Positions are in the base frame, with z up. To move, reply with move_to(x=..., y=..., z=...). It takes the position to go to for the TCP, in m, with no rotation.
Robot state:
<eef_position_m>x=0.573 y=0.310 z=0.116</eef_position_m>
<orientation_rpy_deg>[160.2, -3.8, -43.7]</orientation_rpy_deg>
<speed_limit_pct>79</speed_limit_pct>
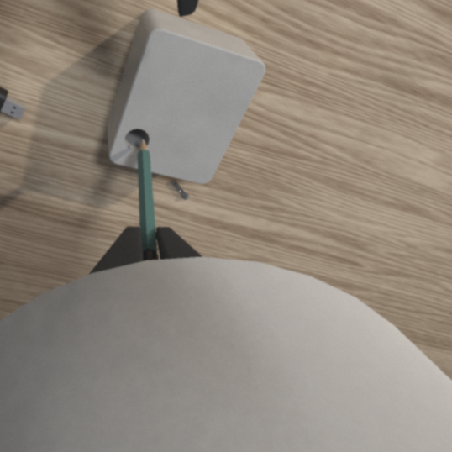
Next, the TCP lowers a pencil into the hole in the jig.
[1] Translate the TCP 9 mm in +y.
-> move_to(x=0.573, y=0.319, z=0.116)
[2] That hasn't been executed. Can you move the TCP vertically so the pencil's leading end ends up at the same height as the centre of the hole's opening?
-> move_to(x=0.573, y=0.310, z=0.116)
